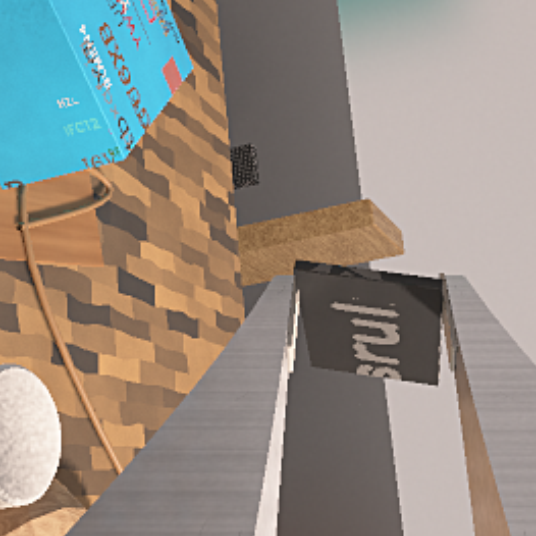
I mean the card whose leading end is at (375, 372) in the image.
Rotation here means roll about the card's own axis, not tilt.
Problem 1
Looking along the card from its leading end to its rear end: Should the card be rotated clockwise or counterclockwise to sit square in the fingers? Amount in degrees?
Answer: clockwise, 12 deg

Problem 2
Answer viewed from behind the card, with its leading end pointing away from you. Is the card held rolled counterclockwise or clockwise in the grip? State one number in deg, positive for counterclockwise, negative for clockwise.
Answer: -12
